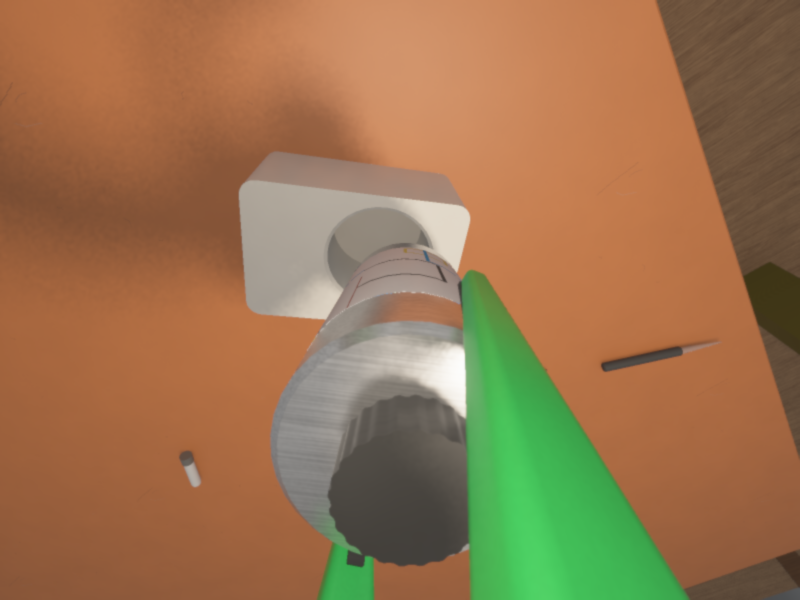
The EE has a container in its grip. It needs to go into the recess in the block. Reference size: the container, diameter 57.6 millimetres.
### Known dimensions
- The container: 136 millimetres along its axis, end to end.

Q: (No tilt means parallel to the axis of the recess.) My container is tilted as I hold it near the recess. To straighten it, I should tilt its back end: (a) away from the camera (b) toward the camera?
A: a

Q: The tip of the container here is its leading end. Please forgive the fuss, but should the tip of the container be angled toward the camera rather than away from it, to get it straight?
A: Yes

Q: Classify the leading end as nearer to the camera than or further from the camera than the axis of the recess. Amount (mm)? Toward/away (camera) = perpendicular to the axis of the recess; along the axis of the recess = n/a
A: 1.8 mm further
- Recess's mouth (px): (379, 260)
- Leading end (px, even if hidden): (405, 299)
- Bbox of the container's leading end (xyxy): [351, 246, 458, 349]
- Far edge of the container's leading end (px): (408, 349)
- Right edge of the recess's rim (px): (430, 255)
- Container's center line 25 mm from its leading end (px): (405, 314)
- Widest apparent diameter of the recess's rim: 103 px
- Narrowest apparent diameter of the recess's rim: 92 px
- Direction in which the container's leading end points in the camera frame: [0.00, -0.26, 0.96]
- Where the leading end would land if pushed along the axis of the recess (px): (399, 260)
